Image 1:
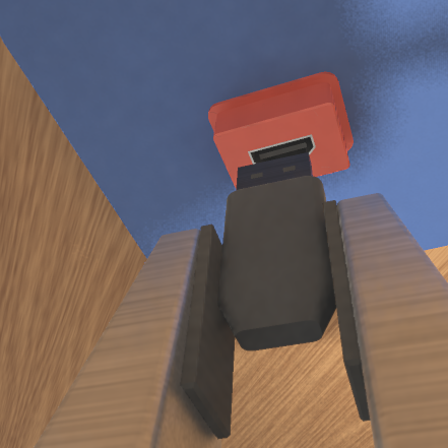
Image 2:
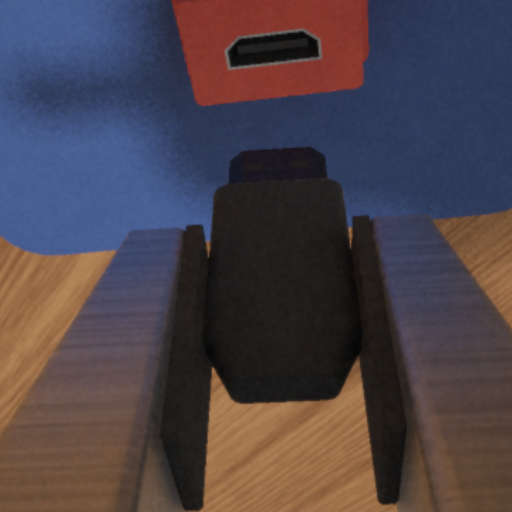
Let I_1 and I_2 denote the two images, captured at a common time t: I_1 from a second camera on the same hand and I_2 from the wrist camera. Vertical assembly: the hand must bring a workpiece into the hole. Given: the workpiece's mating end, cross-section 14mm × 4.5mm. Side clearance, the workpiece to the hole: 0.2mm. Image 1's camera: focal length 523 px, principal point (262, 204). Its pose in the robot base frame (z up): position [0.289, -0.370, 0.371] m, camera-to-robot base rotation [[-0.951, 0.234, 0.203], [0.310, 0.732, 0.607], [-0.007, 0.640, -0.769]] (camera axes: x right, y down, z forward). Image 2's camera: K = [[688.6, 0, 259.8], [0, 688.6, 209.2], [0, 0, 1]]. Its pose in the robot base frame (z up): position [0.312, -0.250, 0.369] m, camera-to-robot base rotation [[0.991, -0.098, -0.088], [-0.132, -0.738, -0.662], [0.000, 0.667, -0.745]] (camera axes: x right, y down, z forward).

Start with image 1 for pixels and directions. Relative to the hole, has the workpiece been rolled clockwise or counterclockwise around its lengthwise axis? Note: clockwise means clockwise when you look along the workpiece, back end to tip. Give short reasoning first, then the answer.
Across its tip, its midline runs from (241, 175) to (310, 160)
Matched to the hole, that would run from (241, 177) to (310, 159)
So it's rolled about 3° clockwise
=> Clockwise
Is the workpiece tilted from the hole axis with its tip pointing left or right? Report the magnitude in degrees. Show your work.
Tip at (275, 168)
30 mm back along its center line: (278, 285)
If it were straight, that would be at (278, 285)
The difference has a component of 0.0 px right
At about 6.64 px/mm, that's 0.0 / 6.64 = 0.0 mm
Its back end leans asin(0.0 / 30) = 0° that way
=> 0°
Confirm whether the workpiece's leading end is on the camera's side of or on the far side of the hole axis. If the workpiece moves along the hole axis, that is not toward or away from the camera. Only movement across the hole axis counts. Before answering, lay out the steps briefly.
Image 1: tip at (275, 168), hole at (282, 152)
Image 2: tip at (277, 159), hole at (272, 48)
Let g be the gap along the axis, d the offset away from image 1's camera, and s the offset to the right in image 1
s ≈ -1.7 mm
In image 1 it looks 2.9 mm out along the axis: 0.56 g + 0.83 d + 0.01 s = 2.9
In image 2 it looks 16.0 mm out along the axis: 0.48 g - 0.86 d - 0.15 s = 16.0
Solving: g = 17.7 mm, d = -8.4 mm
=> Camera's side
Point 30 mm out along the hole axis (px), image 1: (286, 243)
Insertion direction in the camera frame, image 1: [0.01, -0.64, 0.77]
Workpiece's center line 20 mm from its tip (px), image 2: (280, 257)
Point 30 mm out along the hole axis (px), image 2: (276, 166)
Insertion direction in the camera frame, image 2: [0.00, -0.67, 0.74]
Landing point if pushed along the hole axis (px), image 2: (275, 95)
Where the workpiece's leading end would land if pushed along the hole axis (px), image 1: (274, 121)
